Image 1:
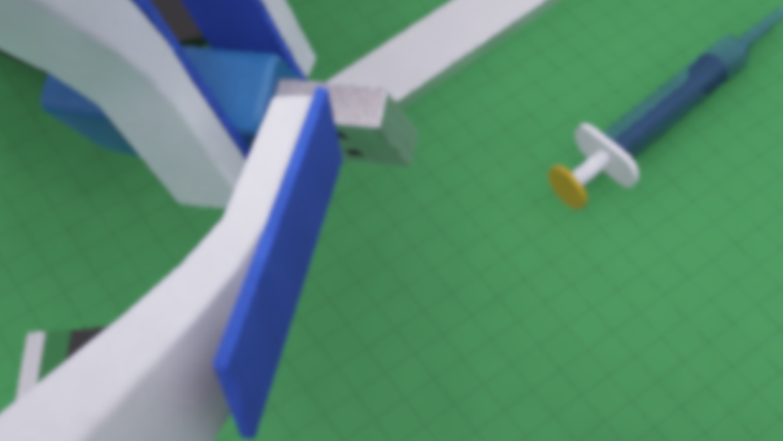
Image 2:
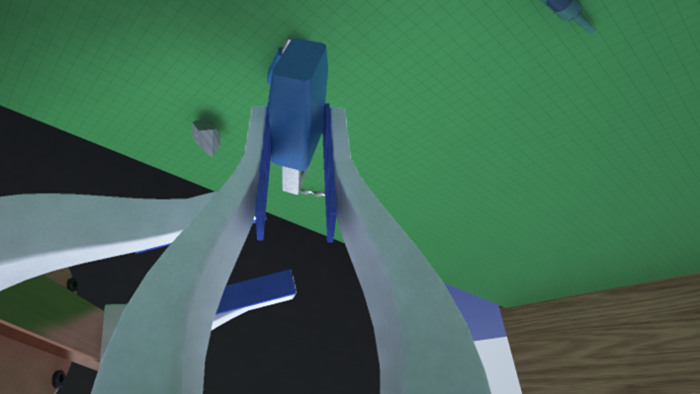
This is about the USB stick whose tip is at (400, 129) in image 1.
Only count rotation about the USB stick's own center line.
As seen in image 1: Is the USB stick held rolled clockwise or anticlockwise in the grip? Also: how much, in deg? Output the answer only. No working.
Anticlockwise, 17°

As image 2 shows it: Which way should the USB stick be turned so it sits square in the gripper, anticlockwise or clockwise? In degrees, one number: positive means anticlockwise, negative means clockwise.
17
